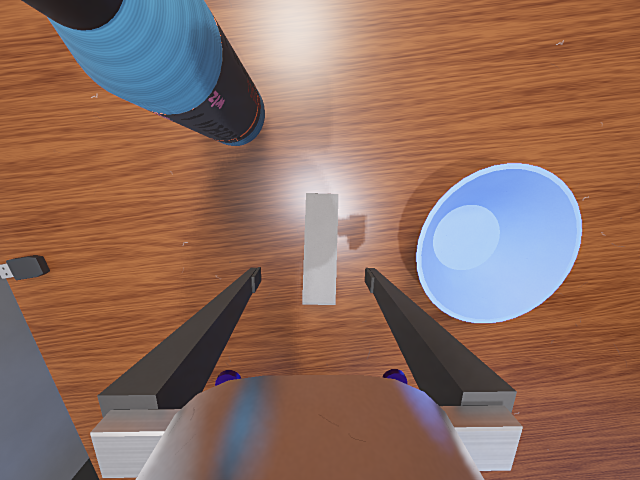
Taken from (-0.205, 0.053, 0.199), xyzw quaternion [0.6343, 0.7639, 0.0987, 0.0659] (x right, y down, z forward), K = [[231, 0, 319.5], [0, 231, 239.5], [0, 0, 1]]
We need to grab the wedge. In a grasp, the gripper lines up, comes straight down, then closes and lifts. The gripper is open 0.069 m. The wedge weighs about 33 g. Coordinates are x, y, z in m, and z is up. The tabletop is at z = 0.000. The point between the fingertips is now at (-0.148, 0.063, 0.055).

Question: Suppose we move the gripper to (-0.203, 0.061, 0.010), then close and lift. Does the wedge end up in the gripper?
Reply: No.
